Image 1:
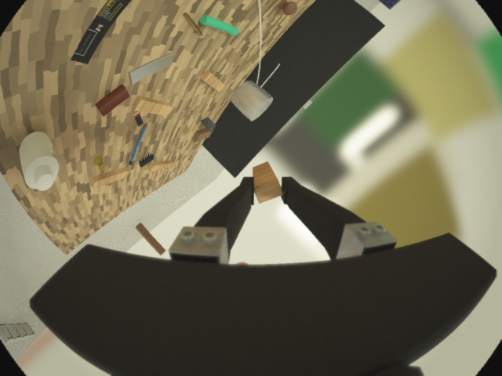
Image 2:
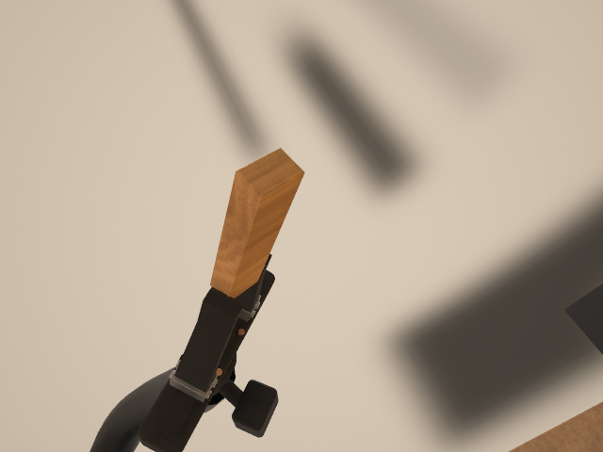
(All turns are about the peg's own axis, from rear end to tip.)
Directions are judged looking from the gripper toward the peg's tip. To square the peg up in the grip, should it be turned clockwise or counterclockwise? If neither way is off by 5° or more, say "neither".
clockwise

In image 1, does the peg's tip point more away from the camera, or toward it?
away
